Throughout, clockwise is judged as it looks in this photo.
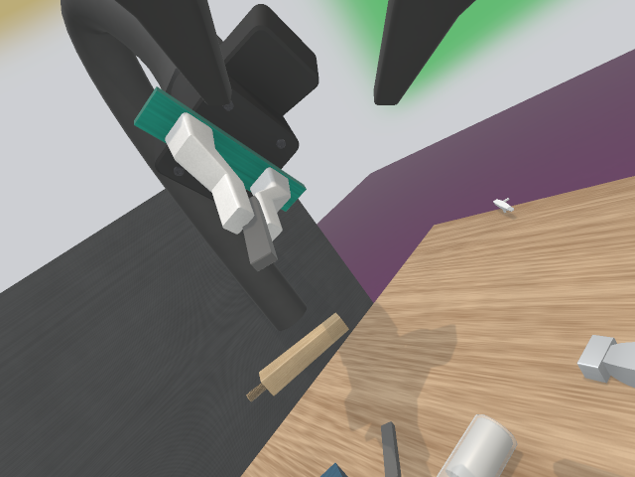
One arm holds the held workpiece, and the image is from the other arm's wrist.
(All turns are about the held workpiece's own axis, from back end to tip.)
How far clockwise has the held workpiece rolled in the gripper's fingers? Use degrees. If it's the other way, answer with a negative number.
21
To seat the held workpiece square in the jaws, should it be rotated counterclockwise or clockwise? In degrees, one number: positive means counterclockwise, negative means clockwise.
21
